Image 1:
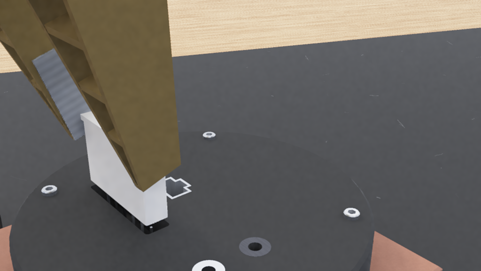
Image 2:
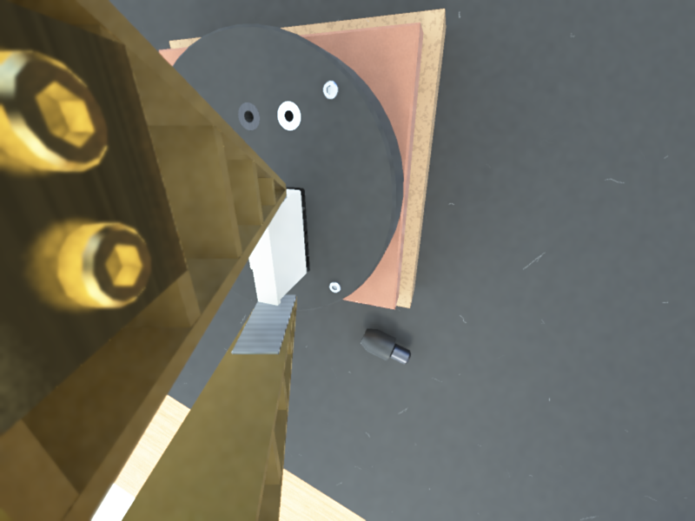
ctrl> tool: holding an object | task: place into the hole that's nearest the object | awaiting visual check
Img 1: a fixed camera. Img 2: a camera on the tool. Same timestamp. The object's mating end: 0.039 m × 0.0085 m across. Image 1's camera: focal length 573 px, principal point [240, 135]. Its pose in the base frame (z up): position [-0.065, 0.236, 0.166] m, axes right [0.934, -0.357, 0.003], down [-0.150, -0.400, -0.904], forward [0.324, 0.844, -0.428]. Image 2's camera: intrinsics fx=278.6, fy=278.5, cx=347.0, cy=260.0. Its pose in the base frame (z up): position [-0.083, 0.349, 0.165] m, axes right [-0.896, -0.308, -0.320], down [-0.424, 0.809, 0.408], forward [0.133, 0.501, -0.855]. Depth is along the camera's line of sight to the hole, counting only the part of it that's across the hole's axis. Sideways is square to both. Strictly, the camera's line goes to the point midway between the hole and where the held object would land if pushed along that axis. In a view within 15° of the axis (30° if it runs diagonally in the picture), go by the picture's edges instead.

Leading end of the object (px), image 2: [295, 233]
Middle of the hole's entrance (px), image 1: [127, 204]
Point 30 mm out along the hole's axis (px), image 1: [120, 126]
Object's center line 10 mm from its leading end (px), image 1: [124, 172]
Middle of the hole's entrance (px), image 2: [298, 231]
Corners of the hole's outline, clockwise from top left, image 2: [285, 186], [304, 188], [310, 272], [292, 269]
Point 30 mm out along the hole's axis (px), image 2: [259, 258]
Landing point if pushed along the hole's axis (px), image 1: [127, 204]
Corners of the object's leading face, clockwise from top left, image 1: [90, 179], [111, 172], [168, 217], [146, 226]
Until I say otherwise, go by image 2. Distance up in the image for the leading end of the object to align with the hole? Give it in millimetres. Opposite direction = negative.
0.0
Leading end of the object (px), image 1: [127, 197]
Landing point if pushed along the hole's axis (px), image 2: [298, 231]
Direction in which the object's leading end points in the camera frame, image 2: [0.32, -0.41, 0.86]
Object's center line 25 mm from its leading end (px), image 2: [262, 256]
